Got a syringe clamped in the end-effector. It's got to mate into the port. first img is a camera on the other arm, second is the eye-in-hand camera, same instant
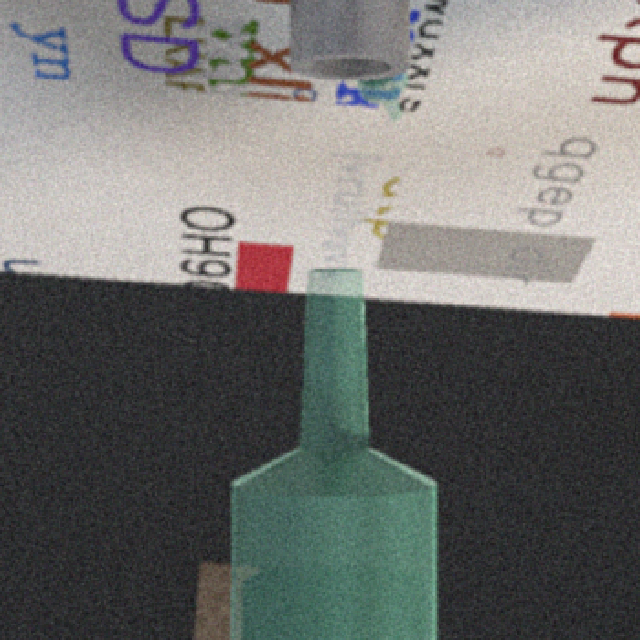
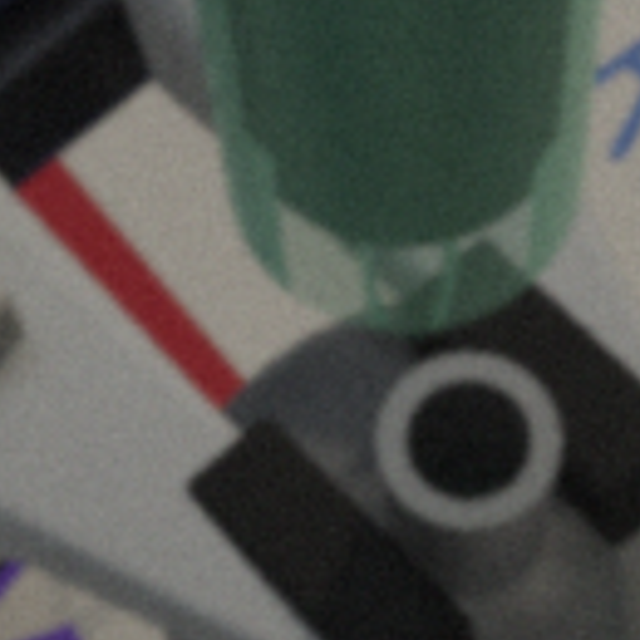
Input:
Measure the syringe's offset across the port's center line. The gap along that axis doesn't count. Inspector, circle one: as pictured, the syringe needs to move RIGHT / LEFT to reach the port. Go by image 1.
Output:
Right

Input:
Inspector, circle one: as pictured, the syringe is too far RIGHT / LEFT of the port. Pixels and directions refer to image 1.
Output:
Left

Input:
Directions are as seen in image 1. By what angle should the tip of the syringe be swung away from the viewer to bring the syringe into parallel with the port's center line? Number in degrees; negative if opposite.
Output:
-0.6

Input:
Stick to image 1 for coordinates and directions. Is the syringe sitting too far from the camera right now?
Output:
No
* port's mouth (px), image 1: (349, 67)
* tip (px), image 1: (335, 270)
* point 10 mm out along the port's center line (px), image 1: (349, 174)
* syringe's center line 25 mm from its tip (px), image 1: (334, 557)
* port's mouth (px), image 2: (468, 440)
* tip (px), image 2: (408, 297)
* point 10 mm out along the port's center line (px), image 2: (471, 386)
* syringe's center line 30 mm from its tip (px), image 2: (401, 61)
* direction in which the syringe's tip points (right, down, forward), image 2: [0.01, 0.26, 0.97]
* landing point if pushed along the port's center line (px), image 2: (409, 407)
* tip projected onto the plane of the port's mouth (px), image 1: (335, 57)
